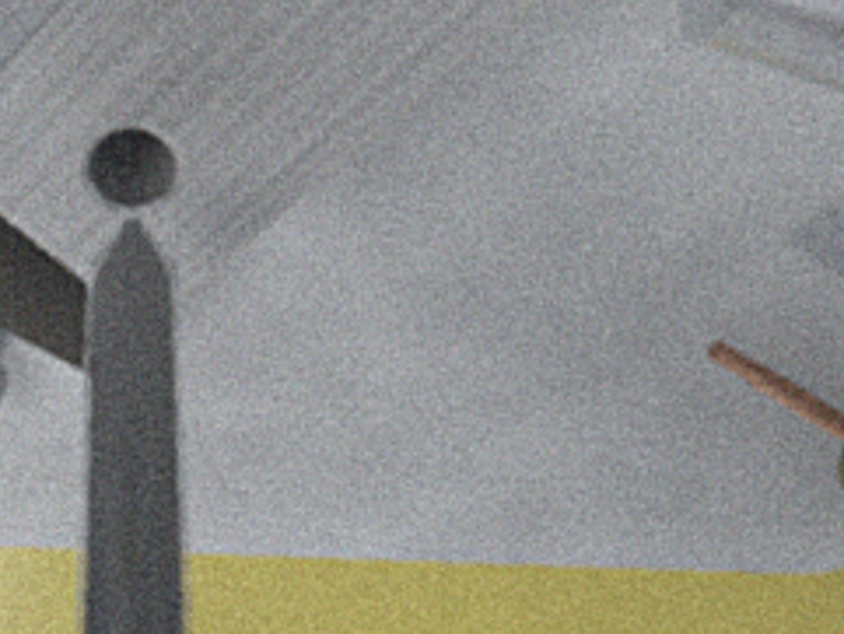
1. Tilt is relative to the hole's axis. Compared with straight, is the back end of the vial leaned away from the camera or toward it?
Away from the camera
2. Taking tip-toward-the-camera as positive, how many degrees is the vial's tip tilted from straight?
8 degrees
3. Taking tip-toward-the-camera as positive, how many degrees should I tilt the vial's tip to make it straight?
-8 degrees
